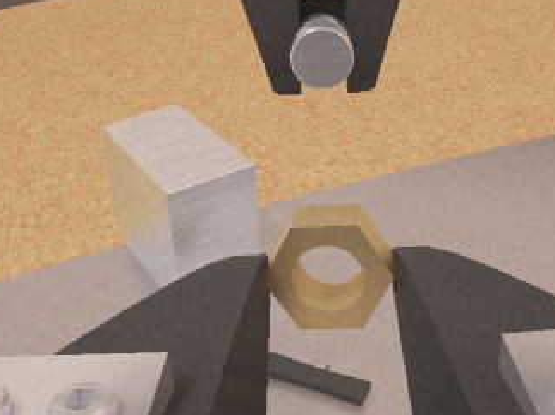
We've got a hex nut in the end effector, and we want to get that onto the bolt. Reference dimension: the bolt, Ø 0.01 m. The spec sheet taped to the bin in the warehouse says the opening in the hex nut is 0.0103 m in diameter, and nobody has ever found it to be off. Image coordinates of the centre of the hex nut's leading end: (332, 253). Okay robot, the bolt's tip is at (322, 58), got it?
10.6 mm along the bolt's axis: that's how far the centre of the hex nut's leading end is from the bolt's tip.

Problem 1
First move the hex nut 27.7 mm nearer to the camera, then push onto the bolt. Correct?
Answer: No. Tilt the hex nut's back end 5 deg to the right, pivoting on its leading end. Then make that move, and guide it straight on.
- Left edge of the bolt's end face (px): (290, 60)
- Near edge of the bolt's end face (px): (320, 27)
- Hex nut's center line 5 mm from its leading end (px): (329, 268)
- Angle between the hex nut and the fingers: 6 deg
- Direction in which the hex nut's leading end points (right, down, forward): [0.00, -0.44, 0.90]
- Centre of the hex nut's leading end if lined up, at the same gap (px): (322, 70)
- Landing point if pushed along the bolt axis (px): (330, 227)
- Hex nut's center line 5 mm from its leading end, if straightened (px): (333, 268)
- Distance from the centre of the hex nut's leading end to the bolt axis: 27.7 mm
